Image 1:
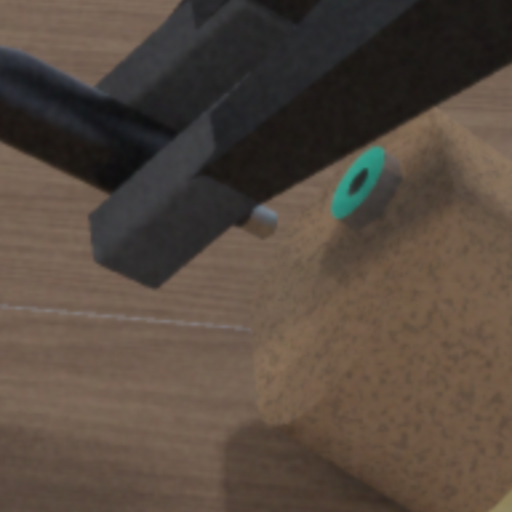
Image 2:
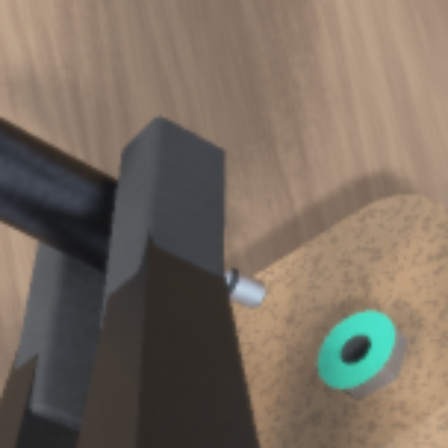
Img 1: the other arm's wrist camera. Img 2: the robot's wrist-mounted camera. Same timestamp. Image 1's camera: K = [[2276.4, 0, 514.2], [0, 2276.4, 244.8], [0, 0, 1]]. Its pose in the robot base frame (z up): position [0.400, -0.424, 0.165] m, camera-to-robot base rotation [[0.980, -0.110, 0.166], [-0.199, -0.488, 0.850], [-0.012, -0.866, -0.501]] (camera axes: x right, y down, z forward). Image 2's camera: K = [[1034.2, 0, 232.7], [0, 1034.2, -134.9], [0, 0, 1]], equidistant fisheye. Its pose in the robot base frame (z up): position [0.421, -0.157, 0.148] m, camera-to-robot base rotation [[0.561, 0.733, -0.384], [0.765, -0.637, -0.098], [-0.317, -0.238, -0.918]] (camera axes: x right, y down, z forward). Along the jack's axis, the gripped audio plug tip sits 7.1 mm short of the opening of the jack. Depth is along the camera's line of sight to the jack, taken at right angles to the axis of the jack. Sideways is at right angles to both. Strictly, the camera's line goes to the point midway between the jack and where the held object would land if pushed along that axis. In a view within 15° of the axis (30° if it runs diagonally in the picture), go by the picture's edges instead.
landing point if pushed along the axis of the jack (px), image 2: [295, 327]
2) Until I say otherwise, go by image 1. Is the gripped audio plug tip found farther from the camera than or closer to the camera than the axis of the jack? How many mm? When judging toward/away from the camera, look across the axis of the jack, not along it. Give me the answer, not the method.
closer, 3 mm
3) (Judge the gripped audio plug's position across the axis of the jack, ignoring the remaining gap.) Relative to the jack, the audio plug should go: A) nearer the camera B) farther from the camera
B
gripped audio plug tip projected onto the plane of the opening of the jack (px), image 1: [318, 258]
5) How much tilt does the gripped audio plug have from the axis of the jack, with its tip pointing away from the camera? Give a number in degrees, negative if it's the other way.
15
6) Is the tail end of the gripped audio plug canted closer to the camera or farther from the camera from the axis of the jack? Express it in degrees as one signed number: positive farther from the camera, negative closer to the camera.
-15
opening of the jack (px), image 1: [358, 182]
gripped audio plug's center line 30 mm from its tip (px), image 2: [26, 183]
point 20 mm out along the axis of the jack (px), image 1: [221, 89]
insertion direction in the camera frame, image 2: [0.60, 0.73, 0.33]
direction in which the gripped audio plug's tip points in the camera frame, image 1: [0.67, 0.37, 0.65]
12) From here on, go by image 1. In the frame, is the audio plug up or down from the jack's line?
It's down from the line in the frame.
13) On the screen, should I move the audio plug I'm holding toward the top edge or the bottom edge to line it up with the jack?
top
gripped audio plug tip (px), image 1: [270, 226]
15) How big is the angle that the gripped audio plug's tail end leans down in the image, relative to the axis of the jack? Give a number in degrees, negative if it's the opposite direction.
5
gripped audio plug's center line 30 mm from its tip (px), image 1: [61, 121]
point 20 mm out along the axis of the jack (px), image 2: [246, 250]
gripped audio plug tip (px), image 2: [259, 296]
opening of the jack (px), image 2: [355, 349]
